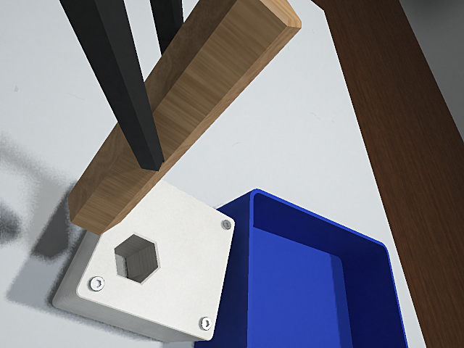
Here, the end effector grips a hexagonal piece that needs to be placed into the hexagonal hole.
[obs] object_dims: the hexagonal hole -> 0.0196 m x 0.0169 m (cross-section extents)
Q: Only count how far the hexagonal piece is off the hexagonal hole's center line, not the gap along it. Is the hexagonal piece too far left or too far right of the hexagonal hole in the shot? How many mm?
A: Left, 23.3 mm
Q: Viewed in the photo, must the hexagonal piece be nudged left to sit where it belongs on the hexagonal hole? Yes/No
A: No
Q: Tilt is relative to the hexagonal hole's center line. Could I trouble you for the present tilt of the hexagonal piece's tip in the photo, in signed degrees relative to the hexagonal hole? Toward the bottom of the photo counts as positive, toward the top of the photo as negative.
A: +11.8°
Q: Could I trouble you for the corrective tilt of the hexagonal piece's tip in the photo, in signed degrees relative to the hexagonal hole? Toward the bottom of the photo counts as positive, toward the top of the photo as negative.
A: -11.8°
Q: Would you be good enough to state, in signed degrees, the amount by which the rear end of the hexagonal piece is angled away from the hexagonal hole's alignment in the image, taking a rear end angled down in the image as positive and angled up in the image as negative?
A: -11.8°
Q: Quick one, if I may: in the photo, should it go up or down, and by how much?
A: Down, 9.1 mm
